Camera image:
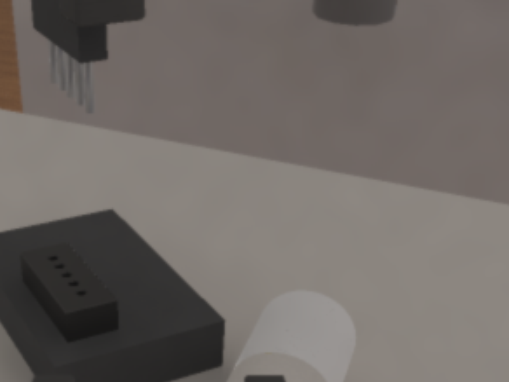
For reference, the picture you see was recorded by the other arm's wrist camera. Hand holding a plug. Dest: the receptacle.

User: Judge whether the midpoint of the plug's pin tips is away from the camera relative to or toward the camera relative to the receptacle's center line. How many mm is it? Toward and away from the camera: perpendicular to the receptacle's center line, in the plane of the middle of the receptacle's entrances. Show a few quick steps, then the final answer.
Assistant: Bottom at [72, 96], receptacle at [66, 274]
Gap along the axis ≈ 51.7 mm
Pushed straight in, it lands at [84, 301]
Its miss has a component of 27.9 px toward the camera
Scale that way ≈ 1.98 px/mm
Offset = 27.9 / 1.98 = 14.1 mm
Final answer: 14.1 mm toward
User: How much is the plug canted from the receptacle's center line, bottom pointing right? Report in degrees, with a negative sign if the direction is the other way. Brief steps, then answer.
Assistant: Bottom at [72, 96]
10 mm back along its center line: [69, 48]
If it were straight, that would be at [69, 48]
The difference has a component of 0.0 px left
At about 4.81 px/mm, that's 0.0 / 4.81 = 0.0 mm
Its back end leans asin(0.0 / 10) = 0° that way
Final answer: 0
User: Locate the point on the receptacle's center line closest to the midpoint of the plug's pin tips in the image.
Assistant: [51, 75]
